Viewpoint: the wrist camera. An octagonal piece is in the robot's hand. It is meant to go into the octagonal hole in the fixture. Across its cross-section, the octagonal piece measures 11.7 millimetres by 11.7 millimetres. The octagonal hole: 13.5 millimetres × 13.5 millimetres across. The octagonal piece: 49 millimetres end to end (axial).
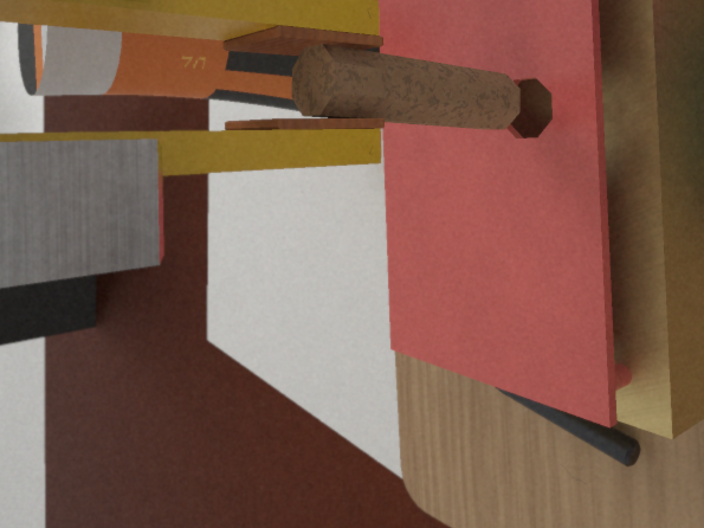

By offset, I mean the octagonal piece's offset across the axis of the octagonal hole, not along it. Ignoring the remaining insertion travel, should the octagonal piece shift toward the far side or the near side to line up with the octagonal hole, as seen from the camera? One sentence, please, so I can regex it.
It should shift toward the far side.
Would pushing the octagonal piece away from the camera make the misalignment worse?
No
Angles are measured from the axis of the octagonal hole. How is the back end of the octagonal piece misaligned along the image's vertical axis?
Tilted up
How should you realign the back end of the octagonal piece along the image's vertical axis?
Tilt it down
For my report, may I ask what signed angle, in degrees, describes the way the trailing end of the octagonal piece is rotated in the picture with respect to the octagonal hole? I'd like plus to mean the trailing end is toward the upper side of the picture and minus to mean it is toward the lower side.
+3°
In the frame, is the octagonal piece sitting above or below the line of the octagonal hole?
Above
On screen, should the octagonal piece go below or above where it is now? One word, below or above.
below
